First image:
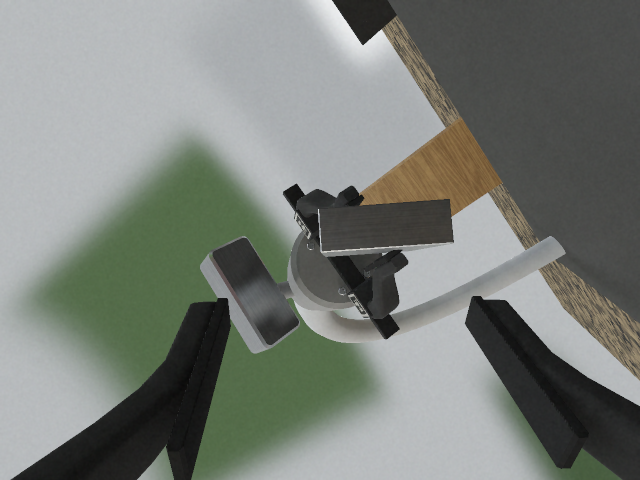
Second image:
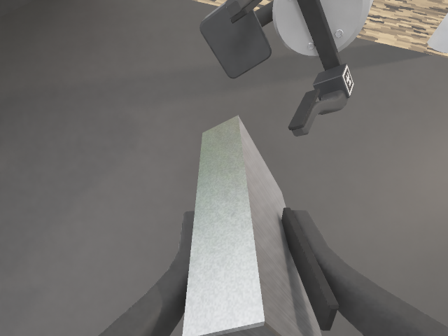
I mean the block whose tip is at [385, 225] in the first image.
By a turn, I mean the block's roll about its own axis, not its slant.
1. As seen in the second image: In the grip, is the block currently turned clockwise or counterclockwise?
counterclockwise

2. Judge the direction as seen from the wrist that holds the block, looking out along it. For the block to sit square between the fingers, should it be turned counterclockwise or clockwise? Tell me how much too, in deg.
31 deg clockwise
